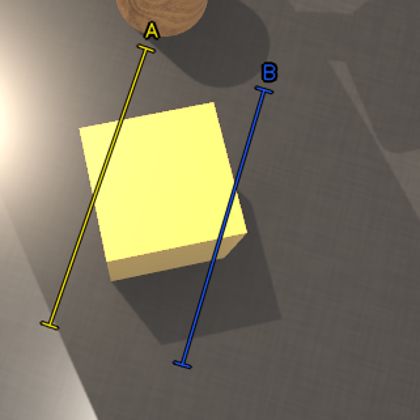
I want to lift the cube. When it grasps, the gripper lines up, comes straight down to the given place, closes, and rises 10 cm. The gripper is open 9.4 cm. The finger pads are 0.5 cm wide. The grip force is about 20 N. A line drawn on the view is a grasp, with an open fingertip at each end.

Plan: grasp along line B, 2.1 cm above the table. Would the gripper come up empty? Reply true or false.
true
